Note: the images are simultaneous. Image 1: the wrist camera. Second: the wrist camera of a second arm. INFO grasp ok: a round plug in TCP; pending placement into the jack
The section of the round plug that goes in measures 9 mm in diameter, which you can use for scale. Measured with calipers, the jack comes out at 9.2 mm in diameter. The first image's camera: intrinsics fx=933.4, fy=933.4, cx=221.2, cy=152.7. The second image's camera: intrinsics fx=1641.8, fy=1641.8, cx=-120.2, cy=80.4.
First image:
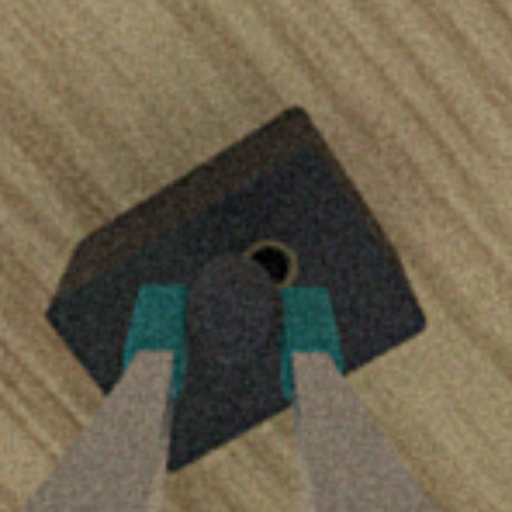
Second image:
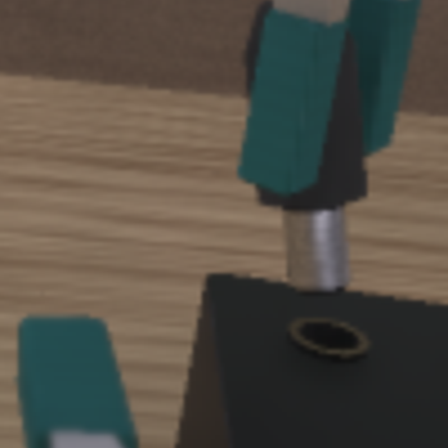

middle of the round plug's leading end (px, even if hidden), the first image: (231,288)
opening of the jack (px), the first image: (269,266)
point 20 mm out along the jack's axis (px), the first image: (272,307)
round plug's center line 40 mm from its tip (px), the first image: (236,318)
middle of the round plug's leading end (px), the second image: (320,290)
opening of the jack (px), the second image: (329,336)
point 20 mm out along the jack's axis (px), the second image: (353,215)
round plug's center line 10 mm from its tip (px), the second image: (314,223)
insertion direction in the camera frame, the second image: [-0.10, 0.94, 0.32]
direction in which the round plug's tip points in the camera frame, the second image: [0.12, 0.99, 0.11]
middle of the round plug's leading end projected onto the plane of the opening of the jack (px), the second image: (307,353)
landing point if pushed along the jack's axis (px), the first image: (231,268)
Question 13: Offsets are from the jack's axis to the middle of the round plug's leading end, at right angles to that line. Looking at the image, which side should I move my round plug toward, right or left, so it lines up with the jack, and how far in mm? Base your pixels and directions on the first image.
Right, 7.9 mm
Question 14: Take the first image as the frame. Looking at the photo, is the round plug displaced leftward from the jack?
Yes
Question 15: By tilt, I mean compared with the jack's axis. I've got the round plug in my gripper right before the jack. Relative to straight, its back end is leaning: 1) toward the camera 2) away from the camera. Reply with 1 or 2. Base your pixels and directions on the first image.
1
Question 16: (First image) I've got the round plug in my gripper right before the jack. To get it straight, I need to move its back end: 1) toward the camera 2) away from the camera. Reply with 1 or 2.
2
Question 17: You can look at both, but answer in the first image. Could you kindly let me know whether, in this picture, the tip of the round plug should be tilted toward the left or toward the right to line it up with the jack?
The tip should be tilted toward the right.
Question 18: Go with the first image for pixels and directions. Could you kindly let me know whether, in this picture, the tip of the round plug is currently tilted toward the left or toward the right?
The tip is tilted toward the left.
